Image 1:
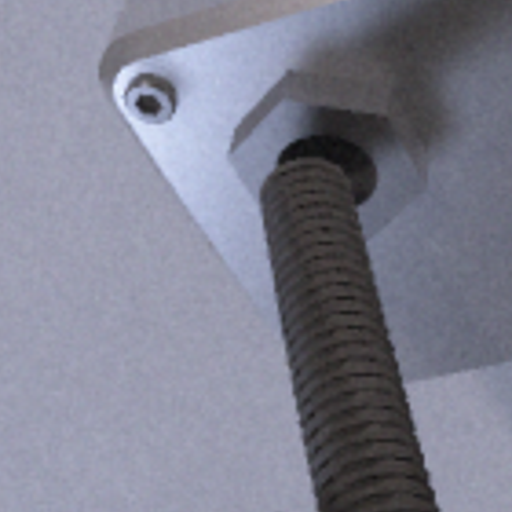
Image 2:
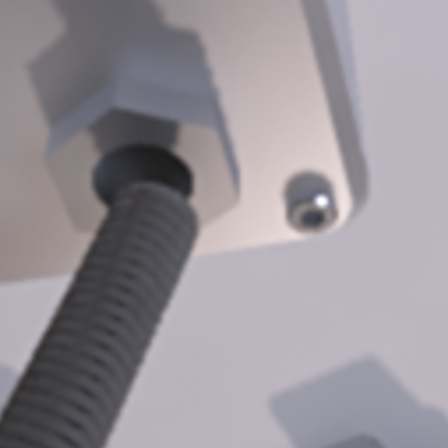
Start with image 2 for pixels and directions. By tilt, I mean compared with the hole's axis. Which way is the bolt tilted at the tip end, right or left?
Right
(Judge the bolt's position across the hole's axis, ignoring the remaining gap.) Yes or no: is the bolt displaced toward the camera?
No
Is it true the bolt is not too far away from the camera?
No
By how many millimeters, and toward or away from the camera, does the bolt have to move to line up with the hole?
0.9 mm toward the camera.
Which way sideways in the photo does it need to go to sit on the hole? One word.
left
